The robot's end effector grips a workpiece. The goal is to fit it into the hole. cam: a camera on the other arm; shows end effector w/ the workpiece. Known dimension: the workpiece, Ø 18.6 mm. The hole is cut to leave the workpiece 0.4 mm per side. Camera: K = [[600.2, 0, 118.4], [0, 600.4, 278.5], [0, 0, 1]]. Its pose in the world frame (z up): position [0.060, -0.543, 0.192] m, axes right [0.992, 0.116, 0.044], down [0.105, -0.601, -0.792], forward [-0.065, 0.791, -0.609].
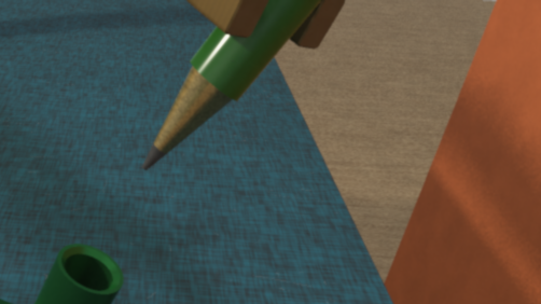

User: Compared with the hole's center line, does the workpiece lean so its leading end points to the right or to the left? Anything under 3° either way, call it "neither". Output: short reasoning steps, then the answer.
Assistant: Leading end at (144, 168)
50 mm back along its center line: (248, 37)
If it were straight, that would be at (221, 23)
The difference has a component of 31.0 px to the right
At about 3.52 px/mm, that's 31.0 / 3.52 = 8.8 mm
Its back end leans asin(8.8 / 50) = 10° that way, so its leading end points to the left
Answer: left
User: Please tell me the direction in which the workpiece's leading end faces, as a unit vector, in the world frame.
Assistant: [-0.54, -0.12, -0.83]
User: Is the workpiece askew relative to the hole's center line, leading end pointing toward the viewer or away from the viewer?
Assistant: toward
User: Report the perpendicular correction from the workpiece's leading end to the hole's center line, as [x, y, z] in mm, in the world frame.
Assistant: [0.1, 0.0, 0.0]
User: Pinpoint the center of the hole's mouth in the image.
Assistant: (91, 268)
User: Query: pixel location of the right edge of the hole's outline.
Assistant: (114, 280)
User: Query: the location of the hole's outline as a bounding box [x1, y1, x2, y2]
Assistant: [66, 250, 115, 287]
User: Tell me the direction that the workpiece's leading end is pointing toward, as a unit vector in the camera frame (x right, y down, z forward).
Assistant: [-0.59, 0.68, 0.44]
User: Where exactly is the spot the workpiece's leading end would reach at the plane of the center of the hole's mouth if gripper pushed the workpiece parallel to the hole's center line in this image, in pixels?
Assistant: (90, 268)
